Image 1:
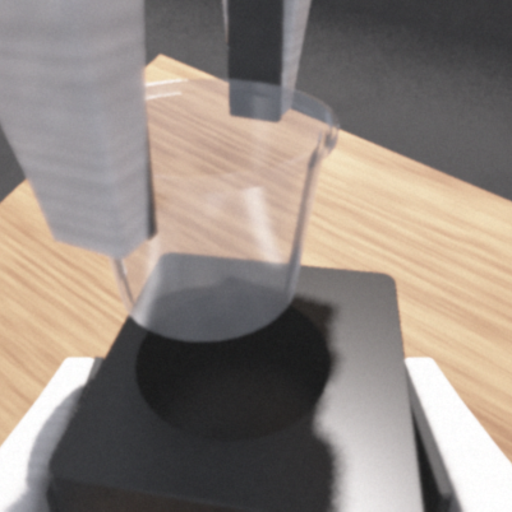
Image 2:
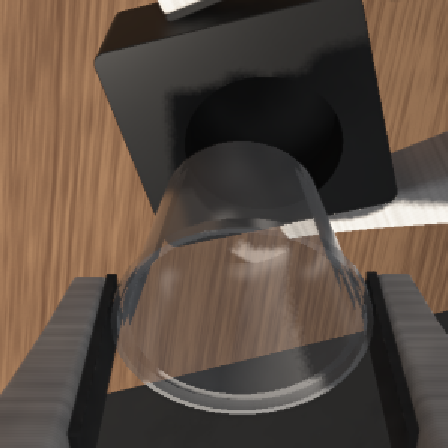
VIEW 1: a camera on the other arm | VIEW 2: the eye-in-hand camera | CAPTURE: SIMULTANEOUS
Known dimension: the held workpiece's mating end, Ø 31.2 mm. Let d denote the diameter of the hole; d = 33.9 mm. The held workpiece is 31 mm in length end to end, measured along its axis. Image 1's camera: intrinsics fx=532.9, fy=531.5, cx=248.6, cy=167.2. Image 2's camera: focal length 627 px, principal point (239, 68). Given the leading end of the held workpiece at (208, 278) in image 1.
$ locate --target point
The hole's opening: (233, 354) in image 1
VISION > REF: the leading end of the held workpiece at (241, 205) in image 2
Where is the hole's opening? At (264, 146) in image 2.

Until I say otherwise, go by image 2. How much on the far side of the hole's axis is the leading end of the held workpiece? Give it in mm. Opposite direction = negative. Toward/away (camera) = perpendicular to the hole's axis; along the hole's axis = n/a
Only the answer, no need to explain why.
6.9
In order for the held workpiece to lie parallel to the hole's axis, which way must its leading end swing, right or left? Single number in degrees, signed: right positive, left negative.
0
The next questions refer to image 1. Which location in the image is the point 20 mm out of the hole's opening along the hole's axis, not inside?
(231, 261)
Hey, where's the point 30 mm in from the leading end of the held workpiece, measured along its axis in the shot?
(201, 121)
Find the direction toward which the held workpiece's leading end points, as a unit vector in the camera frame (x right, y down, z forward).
[0.00, 0.90, 0.44]
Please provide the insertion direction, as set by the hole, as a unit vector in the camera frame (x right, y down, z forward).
[0.00, 0.90, 0.44]
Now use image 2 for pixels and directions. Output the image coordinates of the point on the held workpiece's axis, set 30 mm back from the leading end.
(242, 325)
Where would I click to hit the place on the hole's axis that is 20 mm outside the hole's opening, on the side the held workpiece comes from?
(268, 206)
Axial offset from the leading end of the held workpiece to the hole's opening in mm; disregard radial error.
10.9 mm
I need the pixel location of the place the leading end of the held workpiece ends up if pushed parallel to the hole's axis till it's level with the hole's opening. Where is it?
(240, 173)
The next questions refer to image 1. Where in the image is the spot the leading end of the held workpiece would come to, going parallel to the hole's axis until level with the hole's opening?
(211, 324)
